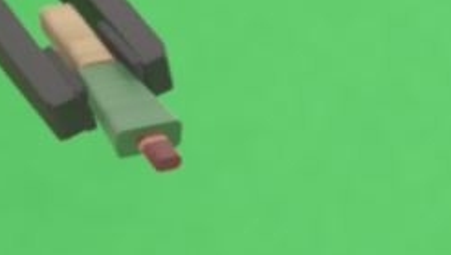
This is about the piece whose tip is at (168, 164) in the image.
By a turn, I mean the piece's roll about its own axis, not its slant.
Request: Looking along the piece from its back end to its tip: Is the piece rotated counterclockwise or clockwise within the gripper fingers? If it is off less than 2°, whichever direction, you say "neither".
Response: Counterclockwise
